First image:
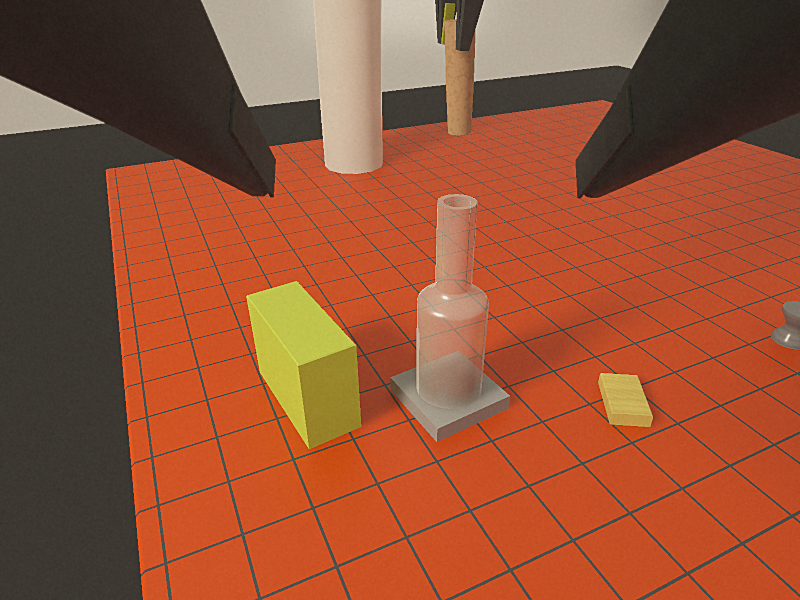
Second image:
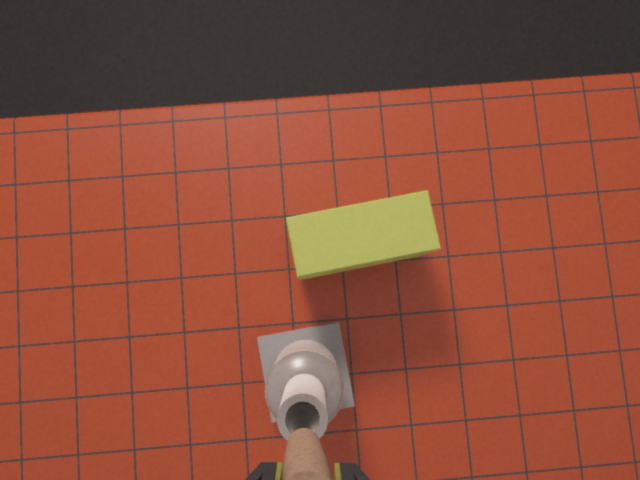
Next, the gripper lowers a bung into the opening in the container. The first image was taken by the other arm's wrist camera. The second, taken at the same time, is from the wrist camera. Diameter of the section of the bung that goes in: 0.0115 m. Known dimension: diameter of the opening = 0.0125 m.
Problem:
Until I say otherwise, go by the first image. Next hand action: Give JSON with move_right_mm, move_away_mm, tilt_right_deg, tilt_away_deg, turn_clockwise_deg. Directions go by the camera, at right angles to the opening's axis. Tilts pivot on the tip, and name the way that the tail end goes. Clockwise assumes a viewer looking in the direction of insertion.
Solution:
{"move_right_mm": 0.4, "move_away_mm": -0.7, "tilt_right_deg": 2, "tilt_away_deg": -1, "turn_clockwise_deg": 0}
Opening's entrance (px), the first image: (457, 201)
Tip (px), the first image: (459, 132)
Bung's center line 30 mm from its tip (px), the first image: (460, 56)
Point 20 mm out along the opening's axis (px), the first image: (459, 158)
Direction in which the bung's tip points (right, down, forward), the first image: [0.05, 0.86, 0.51]
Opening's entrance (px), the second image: (302, 419)
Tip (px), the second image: (303, 445)
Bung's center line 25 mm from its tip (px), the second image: (306, 472)
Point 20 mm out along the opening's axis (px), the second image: (301, 435)
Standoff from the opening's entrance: 31 mm
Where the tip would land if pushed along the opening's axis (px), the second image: (304, 419)
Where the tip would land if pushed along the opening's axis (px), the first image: (456, 200)
